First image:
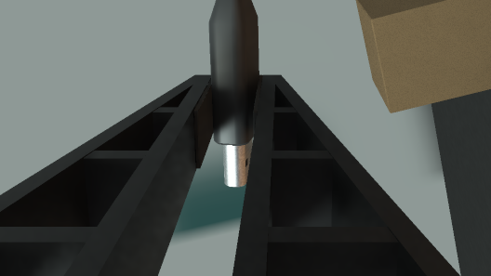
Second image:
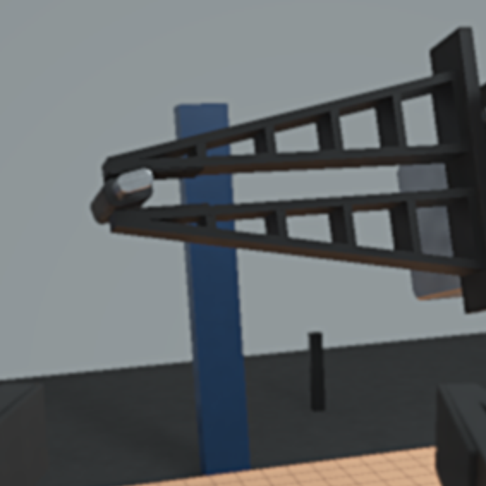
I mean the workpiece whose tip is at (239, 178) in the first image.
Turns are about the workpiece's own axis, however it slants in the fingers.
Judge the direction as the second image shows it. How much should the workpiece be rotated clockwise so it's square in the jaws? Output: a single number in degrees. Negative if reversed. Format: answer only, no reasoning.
12.6

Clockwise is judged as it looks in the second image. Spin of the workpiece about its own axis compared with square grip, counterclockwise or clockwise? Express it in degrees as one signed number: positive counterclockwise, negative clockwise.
12.6

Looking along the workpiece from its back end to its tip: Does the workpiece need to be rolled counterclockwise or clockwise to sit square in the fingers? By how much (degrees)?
12.6° counterclockwise

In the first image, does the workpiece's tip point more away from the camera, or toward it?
away
